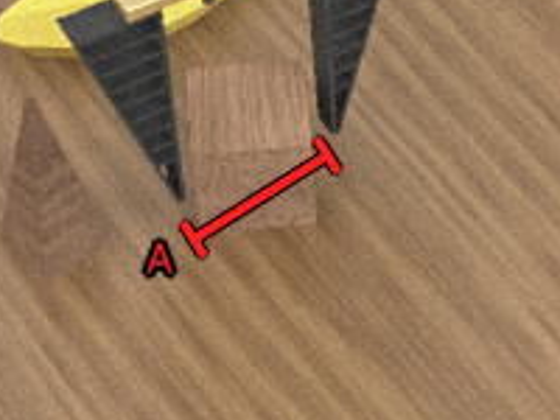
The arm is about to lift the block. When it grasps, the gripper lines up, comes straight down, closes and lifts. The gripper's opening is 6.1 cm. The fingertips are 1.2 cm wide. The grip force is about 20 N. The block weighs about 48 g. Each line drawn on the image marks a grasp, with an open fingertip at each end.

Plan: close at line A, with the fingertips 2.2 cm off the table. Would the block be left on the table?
Yes
